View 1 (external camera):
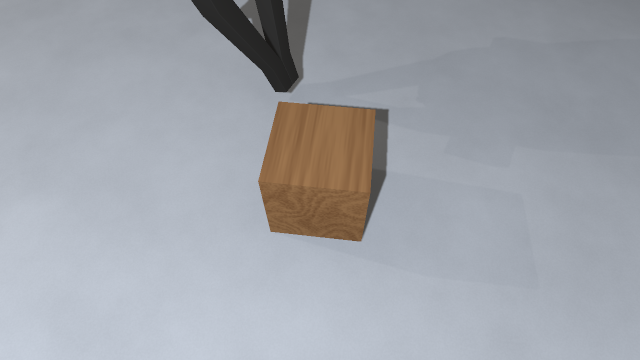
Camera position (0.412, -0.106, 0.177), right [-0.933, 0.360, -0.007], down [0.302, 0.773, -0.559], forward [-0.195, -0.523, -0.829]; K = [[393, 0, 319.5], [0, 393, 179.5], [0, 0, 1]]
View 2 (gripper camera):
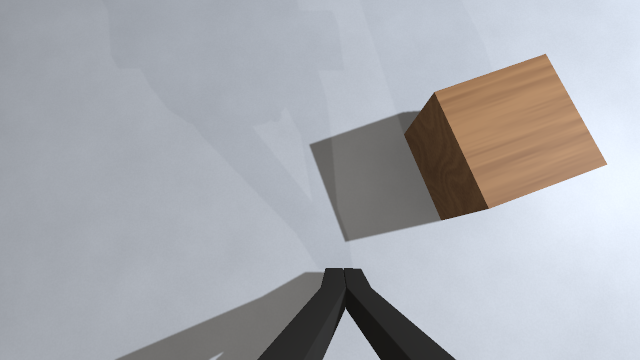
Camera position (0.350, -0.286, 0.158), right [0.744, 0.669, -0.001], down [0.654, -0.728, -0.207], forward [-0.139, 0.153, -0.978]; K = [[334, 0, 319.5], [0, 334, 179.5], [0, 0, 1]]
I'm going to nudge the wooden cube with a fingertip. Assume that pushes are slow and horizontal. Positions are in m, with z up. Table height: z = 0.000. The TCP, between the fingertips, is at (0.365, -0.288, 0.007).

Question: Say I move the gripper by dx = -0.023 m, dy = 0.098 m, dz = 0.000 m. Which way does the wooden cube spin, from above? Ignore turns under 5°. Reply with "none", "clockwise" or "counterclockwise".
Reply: clockwise

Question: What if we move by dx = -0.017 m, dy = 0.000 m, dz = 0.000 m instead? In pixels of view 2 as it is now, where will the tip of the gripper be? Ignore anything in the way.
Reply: (314, 251)

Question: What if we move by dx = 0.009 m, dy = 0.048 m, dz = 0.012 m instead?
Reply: (436, 206)

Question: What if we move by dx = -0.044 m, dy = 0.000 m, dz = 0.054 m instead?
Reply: (243, 189)

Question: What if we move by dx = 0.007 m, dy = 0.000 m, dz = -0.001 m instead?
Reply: (354, 288)
